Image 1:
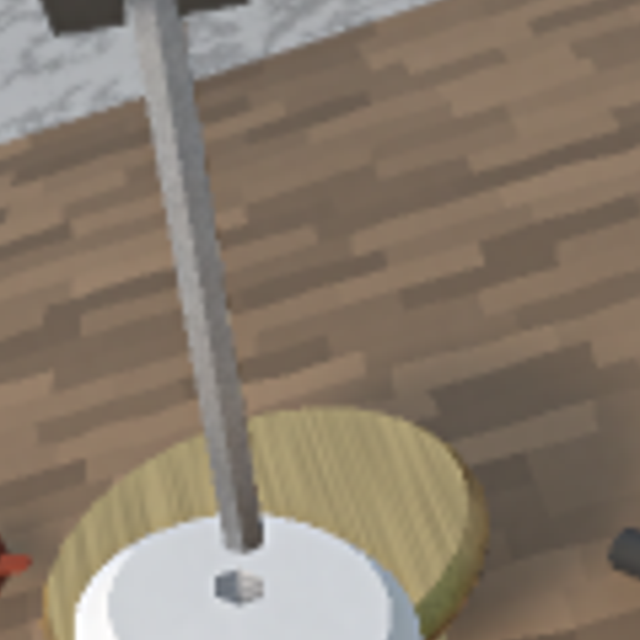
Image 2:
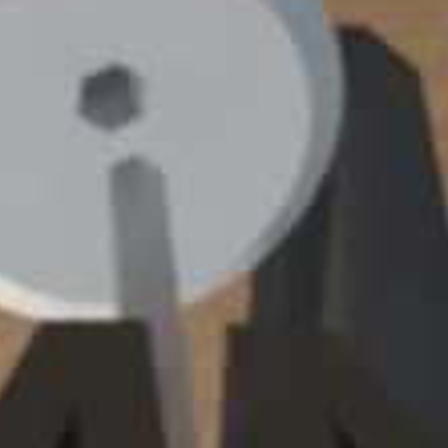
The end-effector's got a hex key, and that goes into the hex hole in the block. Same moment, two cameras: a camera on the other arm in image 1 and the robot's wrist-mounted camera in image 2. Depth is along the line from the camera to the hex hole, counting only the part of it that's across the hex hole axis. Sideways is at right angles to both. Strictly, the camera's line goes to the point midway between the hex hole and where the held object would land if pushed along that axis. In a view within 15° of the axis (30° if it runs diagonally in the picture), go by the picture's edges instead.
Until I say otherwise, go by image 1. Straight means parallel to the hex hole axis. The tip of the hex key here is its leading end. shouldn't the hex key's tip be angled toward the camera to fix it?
no
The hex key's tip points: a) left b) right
b
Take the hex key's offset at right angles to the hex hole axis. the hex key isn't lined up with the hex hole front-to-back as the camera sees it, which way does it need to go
back, away from the camera
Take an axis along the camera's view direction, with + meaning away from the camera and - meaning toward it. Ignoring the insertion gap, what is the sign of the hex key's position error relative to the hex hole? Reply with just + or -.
-
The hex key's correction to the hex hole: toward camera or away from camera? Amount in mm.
Away from camera, 1.8 mm.
